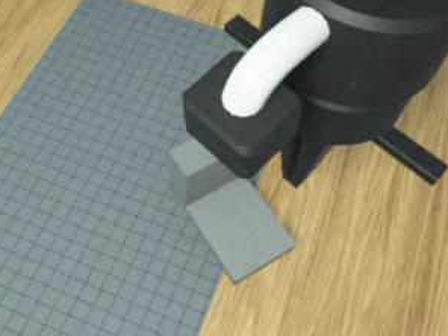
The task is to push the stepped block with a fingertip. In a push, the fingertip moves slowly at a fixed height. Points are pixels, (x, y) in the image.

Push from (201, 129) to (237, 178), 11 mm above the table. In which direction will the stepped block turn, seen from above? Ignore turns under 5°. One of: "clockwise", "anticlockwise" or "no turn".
clockwise
